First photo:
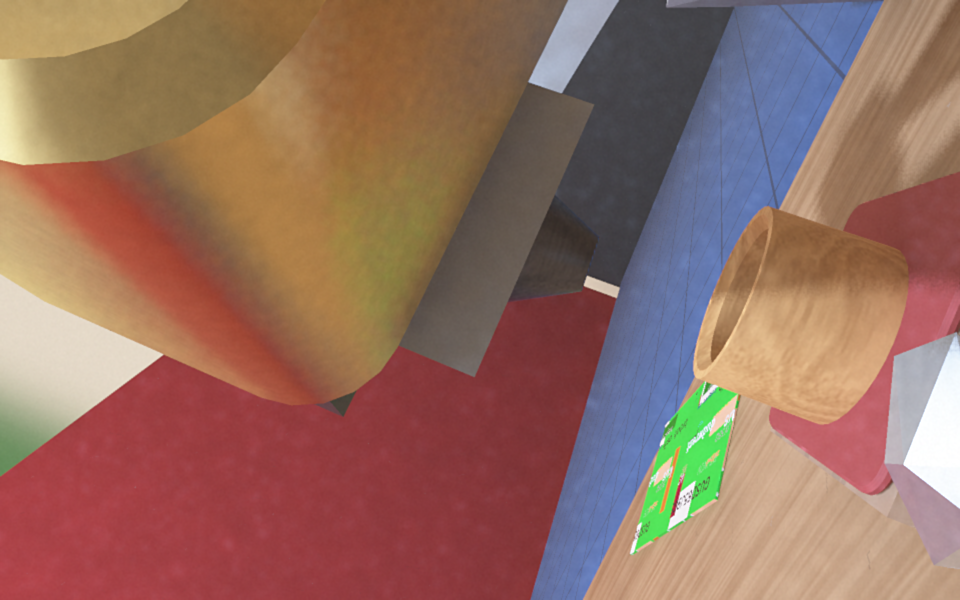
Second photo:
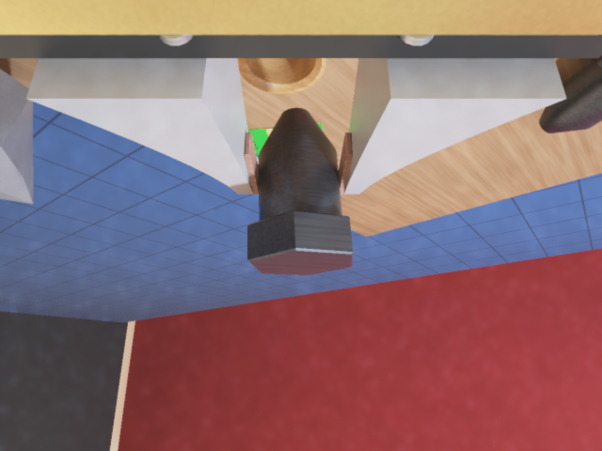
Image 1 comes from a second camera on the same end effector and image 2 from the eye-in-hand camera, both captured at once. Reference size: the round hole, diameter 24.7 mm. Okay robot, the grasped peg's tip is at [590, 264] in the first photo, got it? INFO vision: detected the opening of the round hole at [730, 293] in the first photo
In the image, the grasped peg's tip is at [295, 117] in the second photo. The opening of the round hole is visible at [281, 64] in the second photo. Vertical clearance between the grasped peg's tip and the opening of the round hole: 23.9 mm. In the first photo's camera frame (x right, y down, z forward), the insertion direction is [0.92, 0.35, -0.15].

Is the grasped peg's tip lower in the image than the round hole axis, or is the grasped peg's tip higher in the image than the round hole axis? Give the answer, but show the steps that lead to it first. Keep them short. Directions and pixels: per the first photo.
Tip at [590, 264], round hole at [730, 293]
Gap along the axis ≈ 23.9 mm
Pushed straight in, it lands at [727, 313]
Its miss has a component of 20.0 px down in the image
Scale that way ≈ 5.99 px/mm
Offset = 20.0 / 5.99 = 3.3 mm
Answer: lower
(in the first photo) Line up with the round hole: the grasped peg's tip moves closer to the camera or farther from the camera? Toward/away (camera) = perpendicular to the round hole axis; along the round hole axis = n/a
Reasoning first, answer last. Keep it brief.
The first photo: tip at [590, 264], round hole at [730, 293]
The second photo: tip at [295, 117], round hole at [281, 64]
Let g be the gap along the axis, d the offset away from the first photo's camera, and s the offset downward in the first photo
s ≈ 3.3 mm
In the first photo it looks 22.7 mm out along the axis: 0.98 g + 0.19 d = 22.7
In the second photo it looks 15.7 mm out along the axis: 0.73 g + 0.63 d + 0.29 s = 15.7
Solving: g = 24.0 mm, d = -4.4 mm
Answer: farther
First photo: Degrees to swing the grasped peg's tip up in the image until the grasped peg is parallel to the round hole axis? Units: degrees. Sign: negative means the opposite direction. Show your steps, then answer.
Tip at [590, 264]
10 mm back along its center line: [534, 247]
If it were straight, that would be at [535, 244]
The difference has a component of 2.7 px down in the image
At about 5.79 px/mm, that's 2.7 / 5.79 = 0.5 mm
Its tail end leans asin(0.5 / 10) = 3° that way, so its tip points up in the image
Answer: -3
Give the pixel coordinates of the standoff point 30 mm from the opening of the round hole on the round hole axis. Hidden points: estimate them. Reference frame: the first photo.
[564, 234]
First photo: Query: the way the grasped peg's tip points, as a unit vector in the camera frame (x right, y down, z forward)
[0.94, 0.31, -0.17]
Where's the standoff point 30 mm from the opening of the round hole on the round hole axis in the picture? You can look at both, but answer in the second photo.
[280, 137]
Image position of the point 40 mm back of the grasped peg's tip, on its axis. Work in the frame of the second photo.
[301, 234]
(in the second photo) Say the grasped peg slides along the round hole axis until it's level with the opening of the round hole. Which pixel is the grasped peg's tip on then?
[295, 59]
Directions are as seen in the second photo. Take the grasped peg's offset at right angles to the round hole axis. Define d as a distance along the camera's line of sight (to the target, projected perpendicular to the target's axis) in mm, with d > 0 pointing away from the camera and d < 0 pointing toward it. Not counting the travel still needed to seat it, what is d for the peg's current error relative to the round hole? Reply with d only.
-2.3
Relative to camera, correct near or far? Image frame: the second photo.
Far
